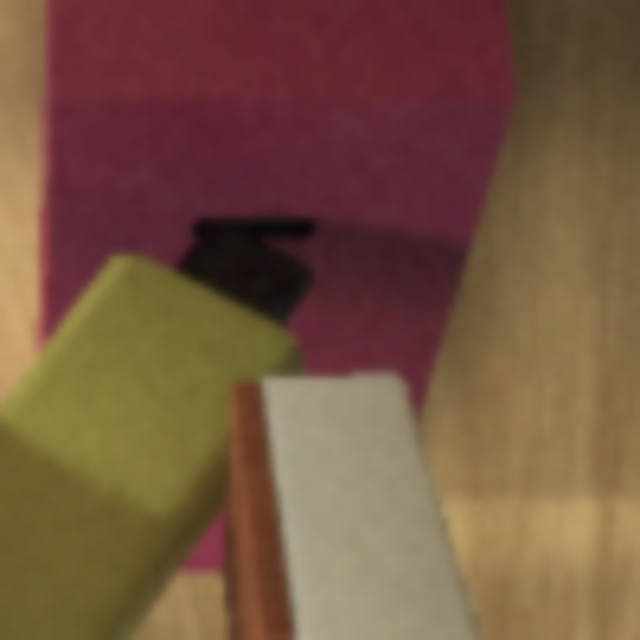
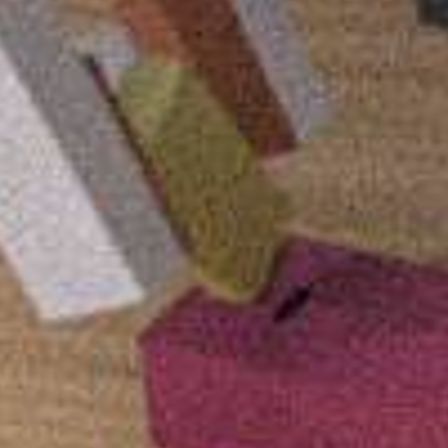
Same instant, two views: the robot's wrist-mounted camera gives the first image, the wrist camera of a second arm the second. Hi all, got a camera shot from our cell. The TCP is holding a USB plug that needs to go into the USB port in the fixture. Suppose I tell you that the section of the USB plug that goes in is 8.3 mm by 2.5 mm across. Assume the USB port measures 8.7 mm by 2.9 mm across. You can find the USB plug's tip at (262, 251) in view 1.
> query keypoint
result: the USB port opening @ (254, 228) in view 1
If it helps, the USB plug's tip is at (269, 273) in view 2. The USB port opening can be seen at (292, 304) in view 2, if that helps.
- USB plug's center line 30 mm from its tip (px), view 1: (17, 586)
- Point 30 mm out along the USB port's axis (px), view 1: (277, 627)
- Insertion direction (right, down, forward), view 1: [-0.01, -0.90, 0.44]
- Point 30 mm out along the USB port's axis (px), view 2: (274, 92)
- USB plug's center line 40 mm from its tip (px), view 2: (142, 110)
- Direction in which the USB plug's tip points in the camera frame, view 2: [0.39, 0.53, 0.75]
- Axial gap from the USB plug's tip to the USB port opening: 3.9 mm
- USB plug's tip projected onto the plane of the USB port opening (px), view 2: (271, 299)
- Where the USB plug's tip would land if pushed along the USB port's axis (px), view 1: (259, 203)
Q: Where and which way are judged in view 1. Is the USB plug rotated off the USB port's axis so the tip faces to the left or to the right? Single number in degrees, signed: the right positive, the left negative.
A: +33
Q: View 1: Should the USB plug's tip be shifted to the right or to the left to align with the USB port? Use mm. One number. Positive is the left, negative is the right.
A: +0.5
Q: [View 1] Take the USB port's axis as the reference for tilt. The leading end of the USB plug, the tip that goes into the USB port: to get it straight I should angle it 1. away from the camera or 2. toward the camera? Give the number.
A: 2
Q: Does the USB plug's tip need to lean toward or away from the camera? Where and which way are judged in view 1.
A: It needs to lean toward the camera.
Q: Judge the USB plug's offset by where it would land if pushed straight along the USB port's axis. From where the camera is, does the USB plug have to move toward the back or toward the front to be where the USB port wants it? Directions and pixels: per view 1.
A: back
